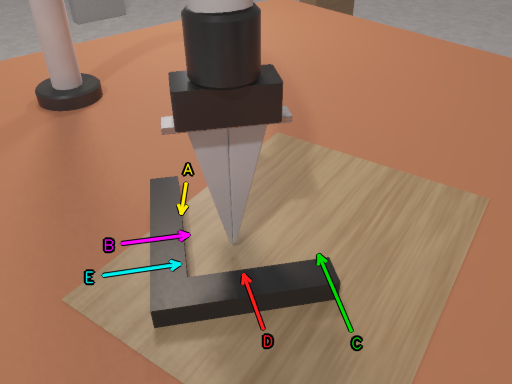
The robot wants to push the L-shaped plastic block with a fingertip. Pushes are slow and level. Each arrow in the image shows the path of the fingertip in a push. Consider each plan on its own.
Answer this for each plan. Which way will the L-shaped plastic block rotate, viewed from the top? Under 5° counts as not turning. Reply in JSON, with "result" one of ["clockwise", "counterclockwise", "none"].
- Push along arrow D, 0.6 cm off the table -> {"result": "counterclockwise"}
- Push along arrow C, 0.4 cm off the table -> {"result": "counterclockwise"}
